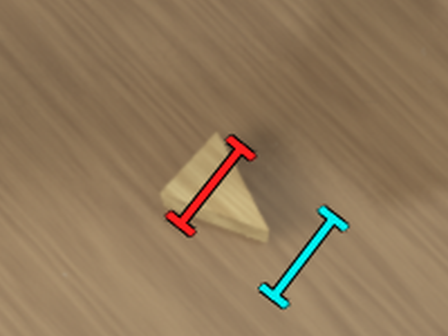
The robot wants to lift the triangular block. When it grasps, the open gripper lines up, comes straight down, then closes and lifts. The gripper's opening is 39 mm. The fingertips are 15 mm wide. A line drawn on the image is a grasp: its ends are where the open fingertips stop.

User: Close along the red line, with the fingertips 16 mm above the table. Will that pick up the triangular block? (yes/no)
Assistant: yes
